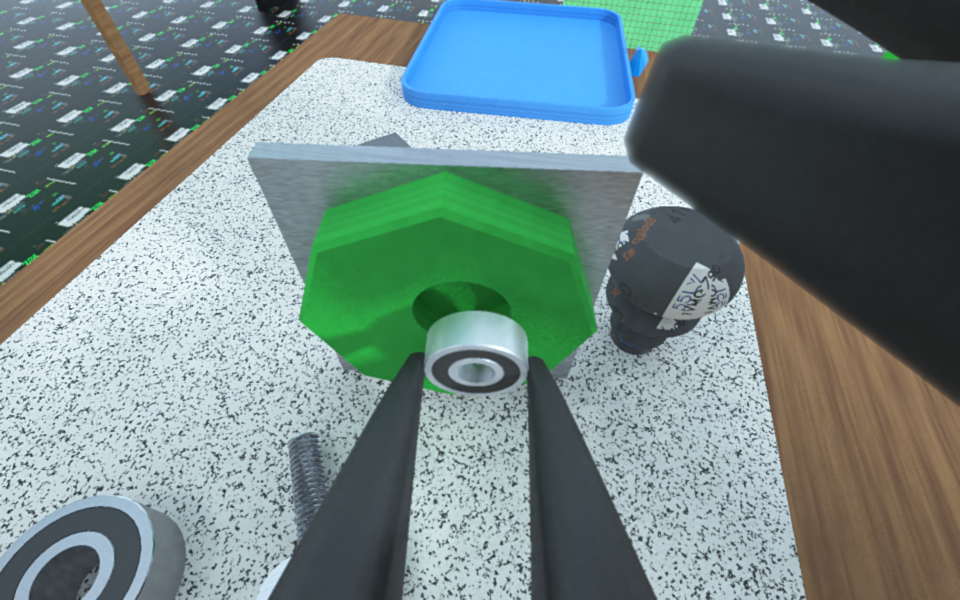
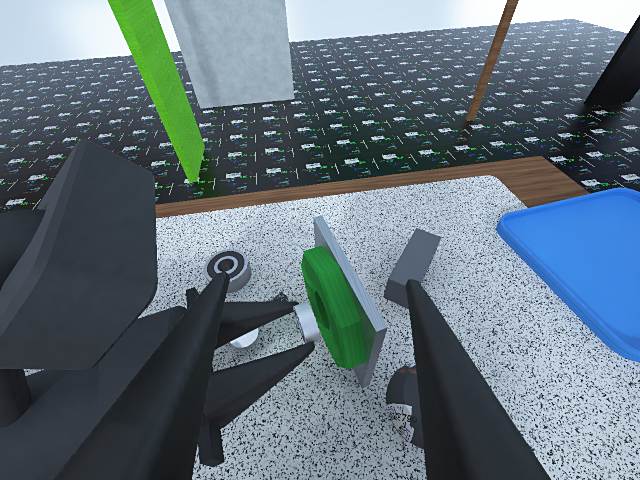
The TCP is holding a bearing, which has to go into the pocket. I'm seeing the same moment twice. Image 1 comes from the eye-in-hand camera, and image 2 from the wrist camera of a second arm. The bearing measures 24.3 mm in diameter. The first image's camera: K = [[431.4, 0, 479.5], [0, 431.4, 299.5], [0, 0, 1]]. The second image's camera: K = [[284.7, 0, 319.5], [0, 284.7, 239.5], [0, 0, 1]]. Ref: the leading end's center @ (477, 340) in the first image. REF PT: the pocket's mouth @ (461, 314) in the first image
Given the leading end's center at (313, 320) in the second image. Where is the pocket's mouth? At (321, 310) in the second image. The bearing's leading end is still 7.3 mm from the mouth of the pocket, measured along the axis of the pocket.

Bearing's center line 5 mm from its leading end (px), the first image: (476, 358)
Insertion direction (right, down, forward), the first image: [0.03, -0.78, 0.62]
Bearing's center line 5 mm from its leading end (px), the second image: (305, 323)
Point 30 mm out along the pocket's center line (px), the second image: (275, 327)
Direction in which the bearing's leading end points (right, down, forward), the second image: [0.93, -0.29, 0.22]
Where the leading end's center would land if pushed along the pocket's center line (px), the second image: (324, 316)
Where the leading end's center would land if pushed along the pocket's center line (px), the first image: (478, 316)
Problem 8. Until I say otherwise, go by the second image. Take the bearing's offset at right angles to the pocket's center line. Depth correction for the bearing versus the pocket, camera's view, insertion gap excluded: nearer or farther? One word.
farther
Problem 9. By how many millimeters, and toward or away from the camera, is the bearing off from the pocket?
1 mm toward the camera.
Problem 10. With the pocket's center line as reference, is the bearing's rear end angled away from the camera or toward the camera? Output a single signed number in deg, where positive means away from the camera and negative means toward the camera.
0
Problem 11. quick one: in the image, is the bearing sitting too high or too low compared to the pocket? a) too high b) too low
b
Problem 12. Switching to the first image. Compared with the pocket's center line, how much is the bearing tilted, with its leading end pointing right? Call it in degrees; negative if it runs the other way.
0
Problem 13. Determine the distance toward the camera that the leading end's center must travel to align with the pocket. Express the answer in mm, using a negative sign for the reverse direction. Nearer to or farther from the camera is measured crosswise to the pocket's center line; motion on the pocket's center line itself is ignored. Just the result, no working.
1
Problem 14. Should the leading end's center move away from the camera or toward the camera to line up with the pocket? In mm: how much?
Toward, 1 mm
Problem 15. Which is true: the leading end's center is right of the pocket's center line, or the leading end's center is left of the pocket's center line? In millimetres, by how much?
Right, 4 mm
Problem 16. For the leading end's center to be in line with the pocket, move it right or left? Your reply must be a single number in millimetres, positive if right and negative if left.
-4
